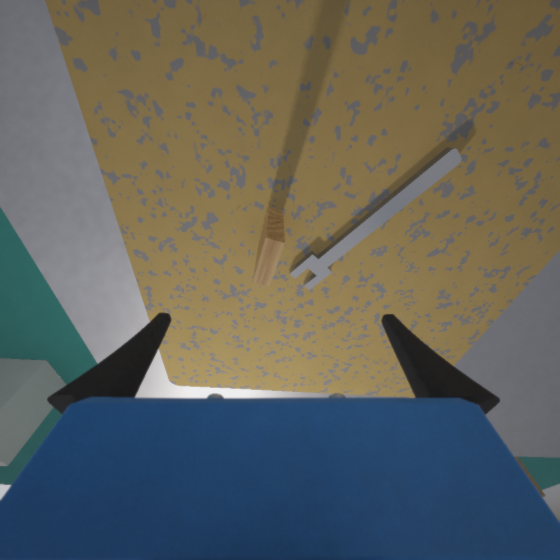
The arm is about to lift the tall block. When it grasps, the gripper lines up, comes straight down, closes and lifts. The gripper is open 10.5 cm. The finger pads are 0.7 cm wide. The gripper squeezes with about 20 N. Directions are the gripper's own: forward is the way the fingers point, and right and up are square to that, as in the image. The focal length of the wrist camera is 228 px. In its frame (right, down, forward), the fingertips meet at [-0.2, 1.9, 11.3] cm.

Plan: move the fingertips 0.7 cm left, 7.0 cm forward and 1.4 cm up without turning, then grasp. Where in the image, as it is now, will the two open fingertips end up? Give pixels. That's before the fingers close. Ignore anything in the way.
[192, 232] and [340, 233]

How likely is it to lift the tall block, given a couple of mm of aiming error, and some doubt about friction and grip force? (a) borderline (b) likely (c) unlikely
a
